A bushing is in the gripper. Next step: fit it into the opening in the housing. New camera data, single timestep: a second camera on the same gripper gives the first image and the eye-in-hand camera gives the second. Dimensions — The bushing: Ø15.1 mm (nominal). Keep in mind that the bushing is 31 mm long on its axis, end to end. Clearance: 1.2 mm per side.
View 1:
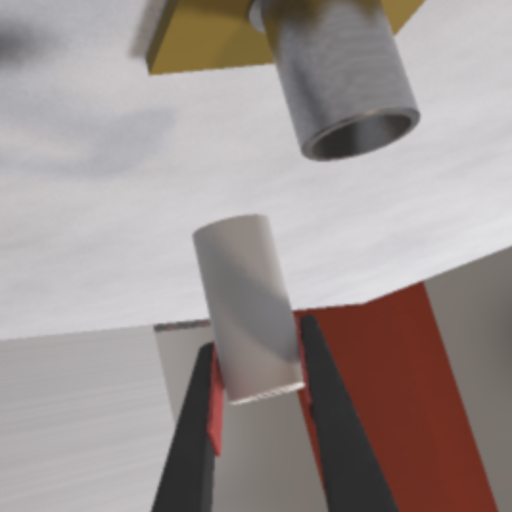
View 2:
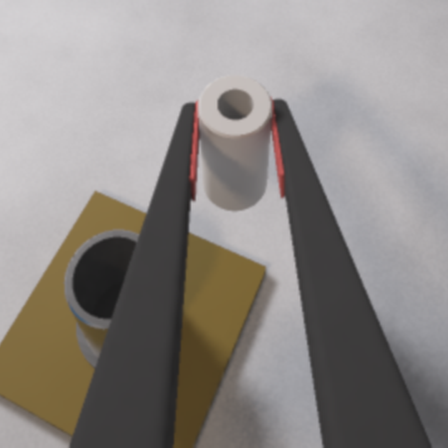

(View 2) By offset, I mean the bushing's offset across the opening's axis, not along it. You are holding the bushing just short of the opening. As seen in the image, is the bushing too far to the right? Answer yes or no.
Yes
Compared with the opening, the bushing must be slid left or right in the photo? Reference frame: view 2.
Left
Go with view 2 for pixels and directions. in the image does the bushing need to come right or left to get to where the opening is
left
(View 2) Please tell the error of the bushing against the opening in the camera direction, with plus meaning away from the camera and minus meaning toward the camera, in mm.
+13.8 mm
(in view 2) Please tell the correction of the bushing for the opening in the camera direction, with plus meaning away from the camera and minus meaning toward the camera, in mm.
-13.8 mm
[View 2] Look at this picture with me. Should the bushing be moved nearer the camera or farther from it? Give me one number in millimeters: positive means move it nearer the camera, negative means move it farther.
+13.8 mm
